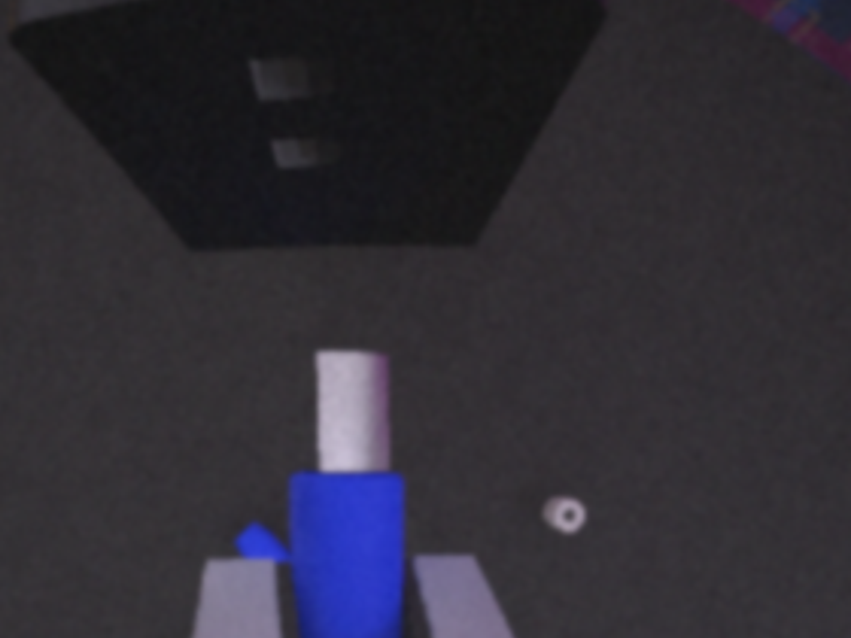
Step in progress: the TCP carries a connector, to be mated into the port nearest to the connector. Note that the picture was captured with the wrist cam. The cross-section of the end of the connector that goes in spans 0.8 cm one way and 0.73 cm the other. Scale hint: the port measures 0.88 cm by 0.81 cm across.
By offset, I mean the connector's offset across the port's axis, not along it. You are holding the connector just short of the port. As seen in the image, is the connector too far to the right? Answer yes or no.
Yes

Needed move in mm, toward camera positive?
5 mm

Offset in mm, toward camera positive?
-5 mm

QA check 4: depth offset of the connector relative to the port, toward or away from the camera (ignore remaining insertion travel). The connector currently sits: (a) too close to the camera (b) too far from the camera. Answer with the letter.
b
